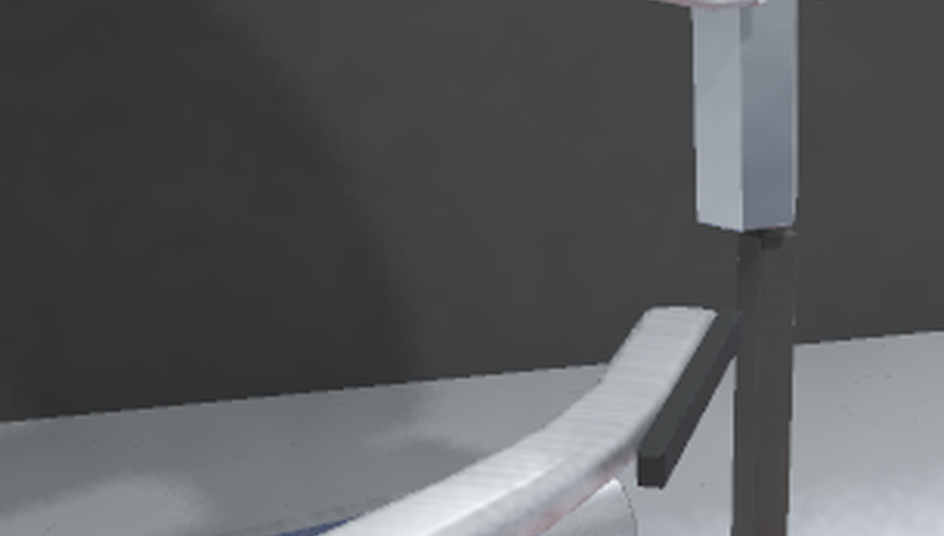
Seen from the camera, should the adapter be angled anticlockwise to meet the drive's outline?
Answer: Yes

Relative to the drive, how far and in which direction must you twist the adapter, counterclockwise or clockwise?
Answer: Twist it 9° counterclockwise.

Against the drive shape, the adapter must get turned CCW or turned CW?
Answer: CCW

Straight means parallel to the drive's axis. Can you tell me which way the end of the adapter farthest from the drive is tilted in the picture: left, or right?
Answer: Left

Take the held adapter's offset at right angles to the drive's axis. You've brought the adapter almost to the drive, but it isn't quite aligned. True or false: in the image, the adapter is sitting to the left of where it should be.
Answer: True

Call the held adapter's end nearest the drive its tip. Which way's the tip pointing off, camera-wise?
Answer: Away from the camera.

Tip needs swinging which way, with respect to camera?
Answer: Toward the camera.

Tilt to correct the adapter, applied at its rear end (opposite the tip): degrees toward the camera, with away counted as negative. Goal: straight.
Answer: -8°
